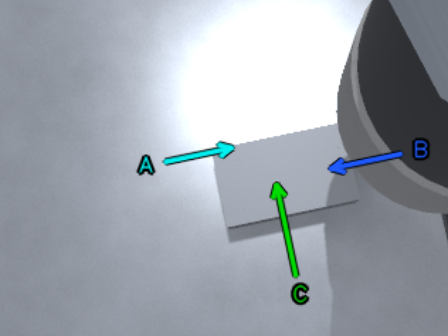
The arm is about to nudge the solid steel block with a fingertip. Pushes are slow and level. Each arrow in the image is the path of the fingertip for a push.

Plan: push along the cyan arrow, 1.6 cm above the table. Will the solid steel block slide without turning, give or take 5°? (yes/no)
no

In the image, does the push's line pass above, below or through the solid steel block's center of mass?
Above it

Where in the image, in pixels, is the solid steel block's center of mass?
(285, 177)

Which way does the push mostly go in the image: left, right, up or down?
right

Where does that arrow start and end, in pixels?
From (165, 161) to (231, 147)
